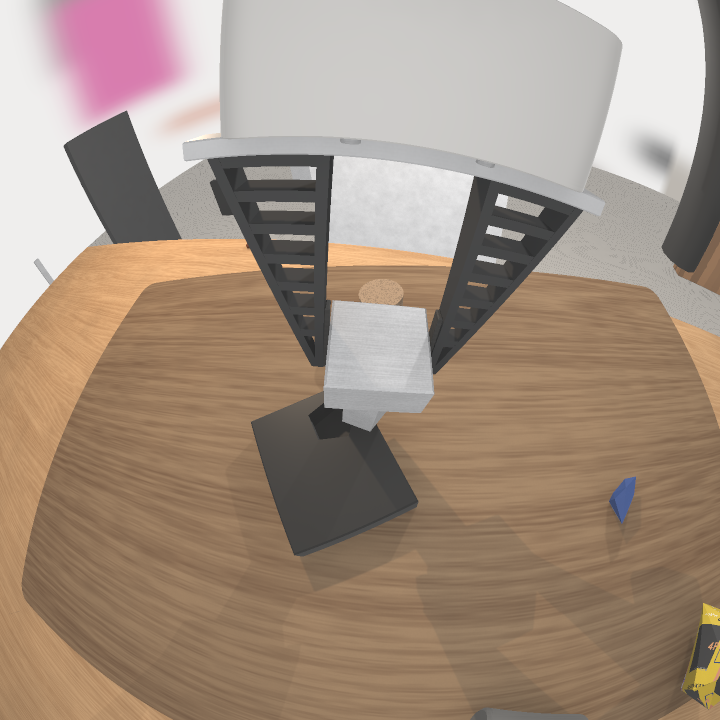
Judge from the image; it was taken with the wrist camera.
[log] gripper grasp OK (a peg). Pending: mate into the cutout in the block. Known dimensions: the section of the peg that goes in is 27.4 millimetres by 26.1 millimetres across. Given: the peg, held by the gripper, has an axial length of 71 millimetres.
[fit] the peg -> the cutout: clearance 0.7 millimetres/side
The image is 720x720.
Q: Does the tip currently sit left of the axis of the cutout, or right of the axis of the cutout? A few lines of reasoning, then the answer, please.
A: Tip at (363, 408), cutout at (332, 419)
Gap along the axis ≈ 4.7 mm
Pushed straight in, it lands at (363, 412)
Its miss has a component of 32.3 px right
Scale that way ≈ 1.68 px/mm
Offset = 32.3 / 1.68 = 19.2 mm
Answer: Right
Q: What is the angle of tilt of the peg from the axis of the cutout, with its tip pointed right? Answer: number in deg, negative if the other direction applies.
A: -9
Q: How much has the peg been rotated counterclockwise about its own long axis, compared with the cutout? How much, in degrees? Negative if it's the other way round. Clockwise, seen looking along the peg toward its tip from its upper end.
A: -26
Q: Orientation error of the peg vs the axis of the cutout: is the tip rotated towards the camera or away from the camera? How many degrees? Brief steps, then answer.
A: Tip at (363, 408)
50 mm back along its center line: (373, 367)
If it were straight, that would be at (352, 356)
The difference has a component of 15.1 px towards the camera
At about 1.81 px/mm, that's 15.1 / 1.81 = 8.3 mm
Its upper end leans asin(8.3 / 50) = 10° that way, so its tip points away from the camera
Answer: Away, 10°
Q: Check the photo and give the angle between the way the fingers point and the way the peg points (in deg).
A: 13°
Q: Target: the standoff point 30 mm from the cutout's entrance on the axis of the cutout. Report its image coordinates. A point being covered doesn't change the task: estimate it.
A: (321, 393)
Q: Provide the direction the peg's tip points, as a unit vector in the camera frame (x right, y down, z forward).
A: [-0.09, 0.50, 0.86]
